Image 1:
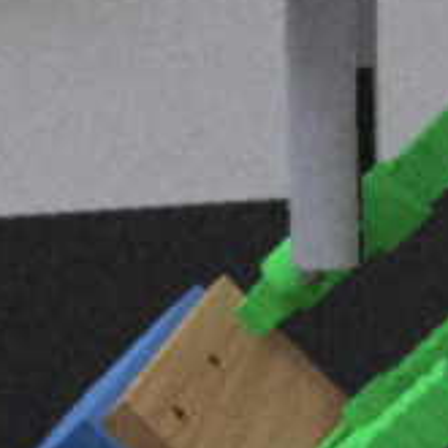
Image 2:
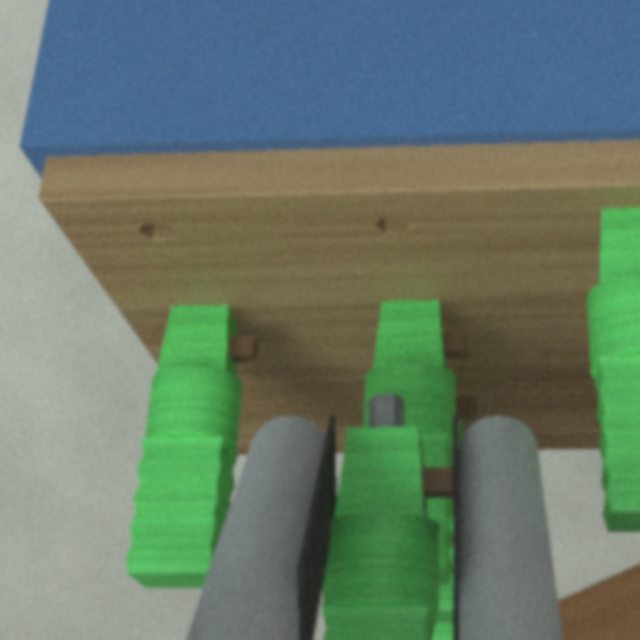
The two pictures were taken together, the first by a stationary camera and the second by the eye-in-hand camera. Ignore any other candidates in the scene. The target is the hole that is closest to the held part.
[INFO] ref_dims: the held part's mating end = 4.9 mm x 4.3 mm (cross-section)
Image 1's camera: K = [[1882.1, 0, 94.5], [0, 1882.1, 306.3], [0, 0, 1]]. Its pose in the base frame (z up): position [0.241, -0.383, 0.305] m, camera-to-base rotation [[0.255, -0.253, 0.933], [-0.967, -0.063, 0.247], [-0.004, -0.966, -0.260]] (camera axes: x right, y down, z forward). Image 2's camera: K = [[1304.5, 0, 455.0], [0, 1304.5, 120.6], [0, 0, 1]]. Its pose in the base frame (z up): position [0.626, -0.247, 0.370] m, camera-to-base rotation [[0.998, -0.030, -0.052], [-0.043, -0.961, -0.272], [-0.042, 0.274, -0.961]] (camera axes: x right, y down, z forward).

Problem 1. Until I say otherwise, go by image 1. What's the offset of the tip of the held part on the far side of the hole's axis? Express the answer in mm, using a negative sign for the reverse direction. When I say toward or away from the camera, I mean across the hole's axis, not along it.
-0.2
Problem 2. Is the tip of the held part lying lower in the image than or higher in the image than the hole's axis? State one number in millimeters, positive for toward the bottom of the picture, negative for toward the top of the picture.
+0.1
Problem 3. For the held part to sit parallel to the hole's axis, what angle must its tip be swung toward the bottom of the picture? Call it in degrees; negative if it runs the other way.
0
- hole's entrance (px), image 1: (218, 364)
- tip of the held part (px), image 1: (306, 281)
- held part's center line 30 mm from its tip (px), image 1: (413, 179)
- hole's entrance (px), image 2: (393, 225)
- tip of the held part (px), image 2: (386, 398)
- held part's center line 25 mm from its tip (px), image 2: (381, 591)
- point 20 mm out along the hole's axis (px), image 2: (389, 356)
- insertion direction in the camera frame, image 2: [0.00, -0.86, 0.52]
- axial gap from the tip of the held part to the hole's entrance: 26.0 mm
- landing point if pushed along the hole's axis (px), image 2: (391, 226)
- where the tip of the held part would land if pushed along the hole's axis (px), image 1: (218, 365)
